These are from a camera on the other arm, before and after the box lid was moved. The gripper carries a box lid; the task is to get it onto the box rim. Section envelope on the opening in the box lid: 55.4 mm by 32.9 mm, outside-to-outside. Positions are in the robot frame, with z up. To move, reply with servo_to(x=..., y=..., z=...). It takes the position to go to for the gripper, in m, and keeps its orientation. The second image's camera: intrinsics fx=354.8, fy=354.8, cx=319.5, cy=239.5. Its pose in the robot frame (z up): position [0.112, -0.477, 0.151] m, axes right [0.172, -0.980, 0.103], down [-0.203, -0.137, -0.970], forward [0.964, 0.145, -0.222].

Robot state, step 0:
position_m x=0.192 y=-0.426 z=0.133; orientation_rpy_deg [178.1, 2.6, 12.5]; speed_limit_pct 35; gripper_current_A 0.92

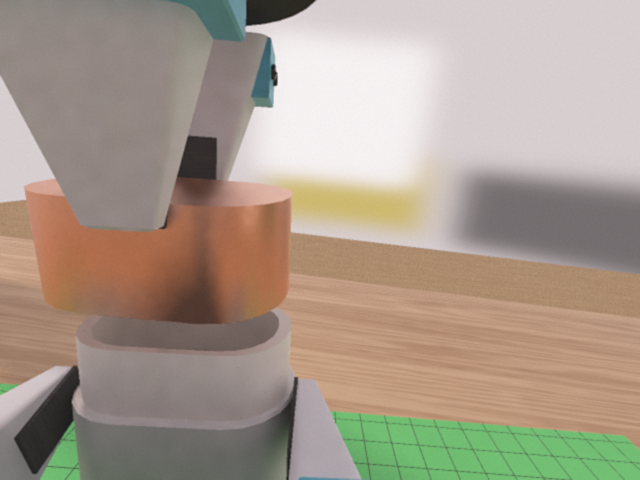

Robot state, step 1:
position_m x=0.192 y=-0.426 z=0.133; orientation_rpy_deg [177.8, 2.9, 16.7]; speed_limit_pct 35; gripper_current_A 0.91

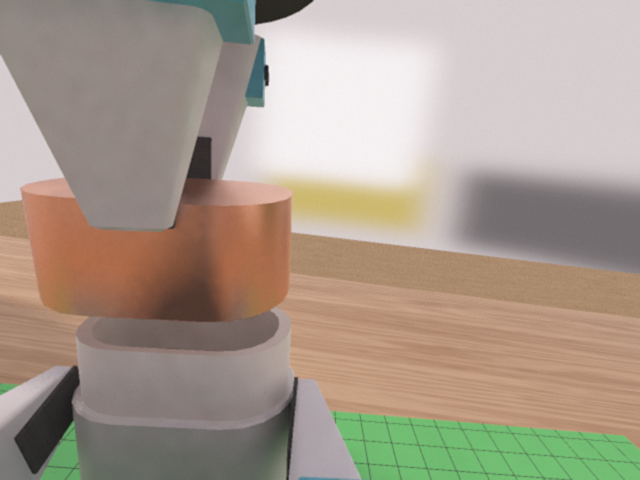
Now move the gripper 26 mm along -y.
servo_to(x=0.192, y=-0.452, z=0.133)

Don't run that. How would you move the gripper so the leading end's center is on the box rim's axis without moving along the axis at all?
servo_to(x=0.194, y=-0.429, z=0.133)
